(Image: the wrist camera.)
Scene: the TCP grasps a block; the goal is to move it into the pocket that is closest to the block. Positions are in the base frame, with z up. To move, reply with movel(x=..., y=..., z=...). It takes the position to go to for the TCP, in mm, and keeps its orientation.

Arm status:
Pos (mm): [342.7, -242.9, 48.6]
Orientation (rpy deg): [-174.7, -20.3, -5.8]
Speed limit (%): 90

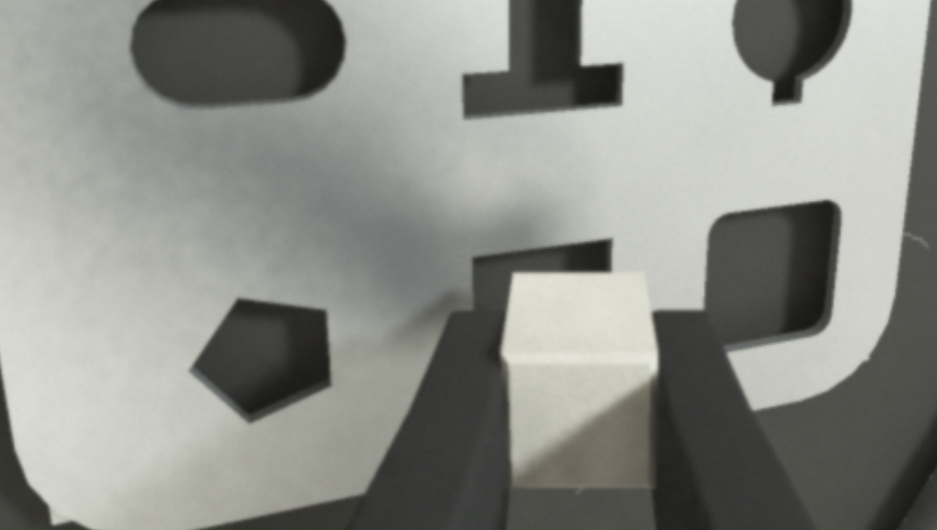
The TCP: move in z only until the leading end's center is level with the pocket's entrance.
movel(x=342.7, y=-242.9, z=36.8)
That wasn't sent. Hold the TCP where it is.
movel(x=342.7, y=-242.9, z=48.6)
